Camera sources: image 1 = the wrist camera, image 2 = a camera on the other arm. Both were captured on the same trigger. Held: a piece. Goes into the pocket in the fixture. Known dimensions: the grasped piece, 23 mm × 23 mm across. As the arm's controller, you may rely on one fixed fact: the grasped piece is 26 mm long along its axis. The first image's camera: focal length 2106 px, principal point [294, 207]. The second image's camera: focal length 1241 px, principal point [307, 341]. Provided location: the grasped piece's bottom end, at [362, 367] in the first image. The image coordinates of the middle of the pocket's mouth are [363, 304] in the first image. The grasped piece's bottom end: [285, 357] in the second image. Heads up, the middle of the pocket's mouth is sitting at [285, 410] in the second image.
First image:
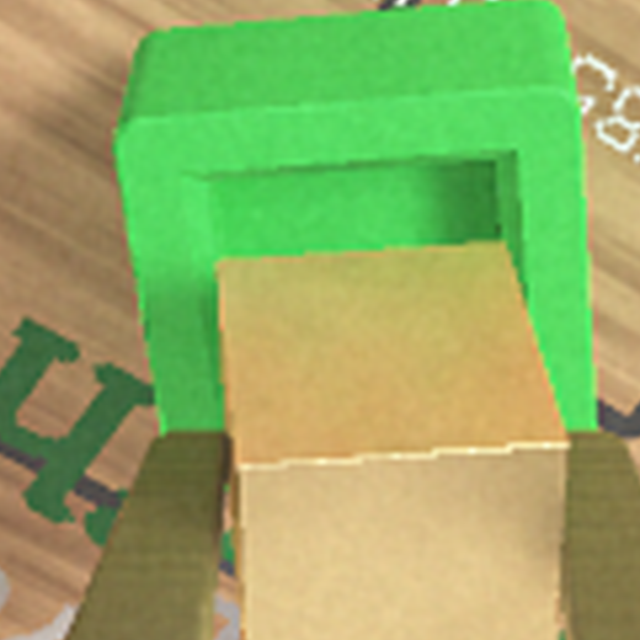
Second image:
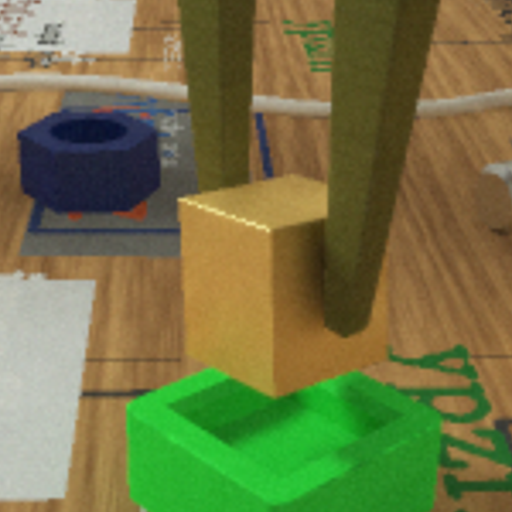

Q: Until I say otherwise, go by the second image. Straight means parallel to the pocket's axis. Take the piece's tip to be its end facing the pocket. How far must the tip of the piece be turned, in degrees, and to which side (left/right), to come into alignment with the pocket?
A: 3 degrees, left
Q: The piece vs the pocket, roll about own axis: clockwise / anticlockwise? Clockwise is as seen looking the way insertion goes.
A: clockwise
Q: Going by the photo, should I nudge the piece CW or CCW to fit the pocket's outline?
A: Nudge it 5° CCW.
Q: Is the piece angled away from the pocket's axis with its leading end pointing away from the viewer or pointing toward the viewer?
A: toward
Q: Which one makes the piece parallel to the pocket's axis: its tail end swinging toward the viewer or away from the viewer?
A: toward
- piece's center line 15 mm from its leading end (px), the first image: [384, 482]
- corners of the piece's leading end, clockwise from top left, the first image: [216, 259], [504, 240], [497, 468], [227, 487]
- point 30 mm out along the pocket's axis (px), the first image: [360, 521]
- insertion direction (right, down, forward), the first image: [0.04, -0.49, 0.87]
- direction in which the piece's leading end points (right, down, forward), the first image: [-0.08, -0.52, 0.85]
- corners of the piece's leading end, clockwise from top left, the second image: [186, 355], [296, 322], [386, 360], [274, 399]
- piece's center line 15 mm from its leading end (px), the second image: [284, 269]
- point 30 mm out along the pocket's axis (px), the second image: [291, 244]
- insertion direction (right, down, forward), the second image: [-0.04, 0.88, 0.47]
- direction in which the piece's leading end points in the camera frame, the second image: [0.01, 0.93, 0.37]
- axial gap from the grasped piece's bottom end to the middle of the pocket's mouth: 10 mm
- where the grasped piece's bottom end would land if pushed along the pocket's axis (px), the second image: [284, 411]
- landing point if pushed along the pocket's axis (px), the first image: [363, 302]
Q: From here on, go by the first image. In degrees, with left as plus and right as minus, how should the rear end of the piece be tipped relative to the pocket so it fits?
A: +7°
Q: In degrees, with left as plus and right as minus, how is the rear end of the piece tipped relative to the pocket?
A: -7°
